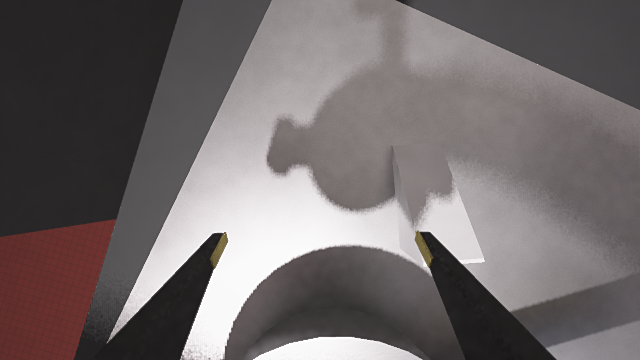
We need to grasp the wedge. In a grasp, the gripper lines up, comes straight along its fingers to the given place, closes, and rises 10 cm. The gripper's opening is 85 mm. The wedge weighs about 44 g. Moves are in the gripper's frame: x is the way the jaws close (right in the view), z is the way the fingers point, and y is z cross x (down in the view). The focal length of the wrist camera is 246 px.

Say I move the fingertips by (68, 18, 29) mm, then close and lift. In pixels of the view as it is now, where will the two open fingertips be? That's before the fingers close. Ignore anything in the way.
(364, 225) and (509, 224)

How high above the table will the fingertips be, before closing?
25 mm

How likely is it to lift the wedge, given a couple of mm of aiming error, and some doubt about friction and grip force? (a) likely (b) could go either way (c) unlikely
a
